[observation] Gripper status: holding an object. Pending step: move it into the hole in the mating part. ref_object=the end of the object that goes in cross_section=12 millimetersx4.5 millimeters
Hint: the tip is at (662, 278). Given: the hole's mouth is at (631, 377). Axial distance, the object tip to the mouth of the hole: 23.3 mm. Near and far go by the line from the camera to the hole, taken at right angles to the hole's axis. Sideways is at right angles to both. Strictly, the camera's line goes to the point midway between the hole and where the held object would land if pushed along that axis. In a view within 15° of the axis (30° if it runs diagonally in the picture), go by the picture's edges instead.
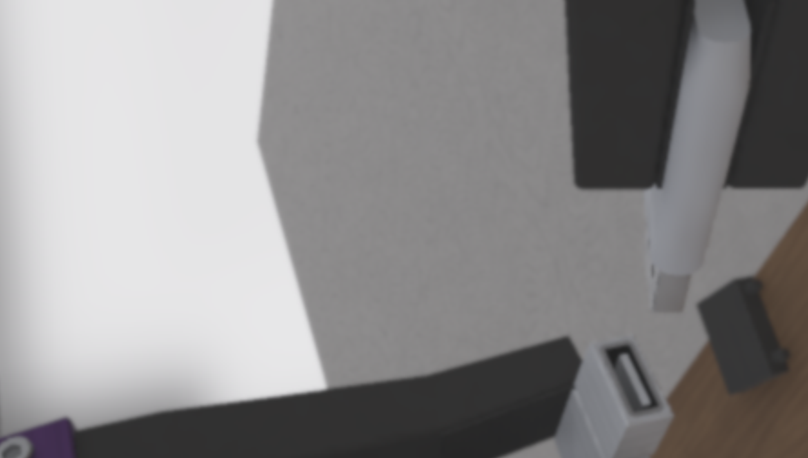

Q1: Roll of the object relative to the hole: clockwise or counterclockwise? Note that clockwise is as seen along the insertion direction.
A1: clockwise

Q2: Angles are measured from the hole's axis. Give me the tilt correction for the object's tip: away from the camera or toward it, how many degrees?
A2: Toward the camera, 8°

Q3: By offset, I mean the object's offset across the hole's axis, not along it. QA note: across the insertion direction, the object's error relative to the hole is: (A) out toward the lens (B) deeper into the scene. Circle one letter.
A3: B

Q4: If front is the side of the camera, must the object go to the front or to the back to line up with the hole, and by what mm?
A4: To the front, 1.4 mm.

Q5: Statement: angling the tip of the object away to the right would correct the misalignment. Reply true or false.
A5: false

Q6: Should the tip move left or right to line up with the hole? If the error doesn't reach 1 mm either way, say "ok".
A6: right
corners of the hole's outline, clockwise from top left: (603, 349), (629, 343), (659, 406), (633, 413)
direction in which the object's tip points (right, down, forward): [0.00, 0.65, 0.76]
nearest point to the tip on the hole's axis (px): (670, 289)
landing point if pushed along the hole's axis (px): (624, 366)
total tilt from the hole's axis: 10°
